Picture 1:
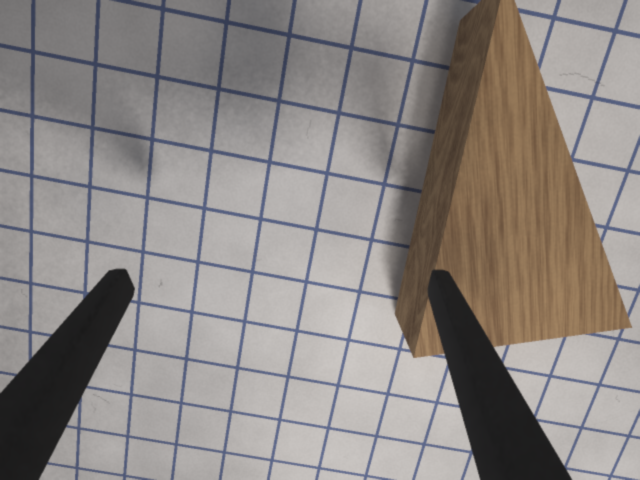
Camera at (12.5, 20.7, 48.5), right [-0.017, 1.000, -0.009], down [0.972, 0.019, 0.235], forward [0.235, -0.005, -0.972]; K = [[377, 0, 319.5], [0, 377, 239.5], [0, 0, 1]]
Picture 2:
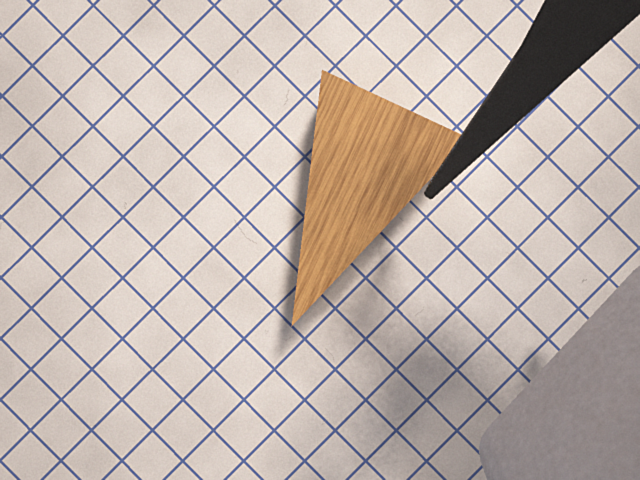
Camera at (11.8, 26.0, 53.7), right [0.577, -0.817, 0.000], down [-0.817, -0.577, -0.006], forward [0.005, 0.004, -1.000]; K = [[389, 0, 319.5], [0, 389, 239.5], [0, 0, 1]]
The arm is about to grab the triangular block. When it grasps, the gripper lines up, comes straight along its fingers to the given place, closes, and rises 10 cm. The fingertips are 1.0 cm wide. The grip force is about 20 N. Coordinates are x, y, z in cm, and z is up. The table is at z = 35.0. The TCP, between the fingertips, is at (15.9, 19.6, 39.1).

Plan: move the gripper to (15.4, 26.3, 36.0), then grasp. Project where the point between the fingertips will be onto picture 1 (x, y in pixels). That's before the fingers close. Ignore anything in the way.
(486, 238)

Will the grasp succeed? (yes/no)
yes

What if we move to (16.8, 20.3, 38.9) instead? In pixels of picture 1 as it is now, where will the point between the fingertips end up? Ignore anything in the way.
(307, 309)

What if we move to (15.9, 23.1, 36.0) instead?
(391, 251)

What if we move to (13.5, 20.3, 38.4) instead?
(308, 185)

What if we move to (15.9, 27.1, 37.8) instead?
(540, 270)

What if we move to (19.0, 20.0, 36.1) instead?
(301, 333)

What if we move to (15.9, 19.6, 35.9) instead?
(290, 249)
